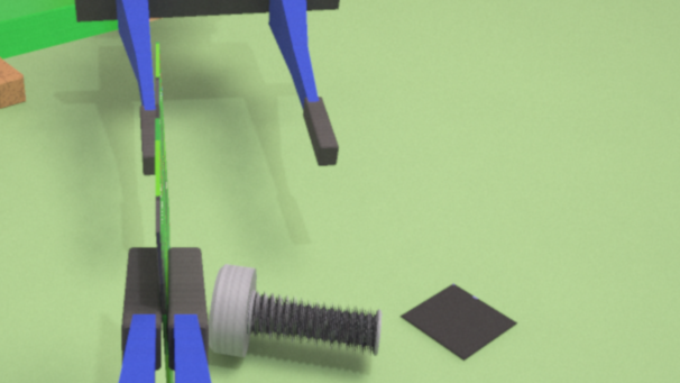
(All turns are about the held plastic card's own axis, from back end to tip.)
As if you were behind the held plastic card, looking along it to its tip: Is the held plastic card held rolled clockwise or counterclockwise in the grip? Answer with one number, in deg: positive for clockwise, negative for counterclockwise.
-3.0
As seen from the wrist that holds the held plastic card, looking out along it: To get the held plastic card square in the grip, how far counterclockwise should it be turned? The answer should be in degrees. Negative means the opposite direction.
-3.0
